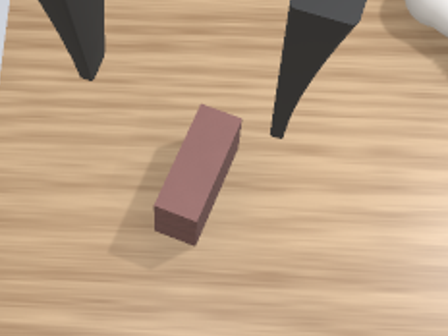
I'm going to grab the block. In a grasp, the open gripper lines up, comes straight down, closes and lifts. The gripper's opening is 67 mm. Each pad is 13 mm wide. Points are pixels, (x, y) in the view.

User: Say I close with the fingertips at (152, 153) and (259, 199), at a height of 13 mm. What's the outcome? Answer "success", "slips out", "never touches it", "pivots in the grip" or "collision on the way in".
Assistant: success
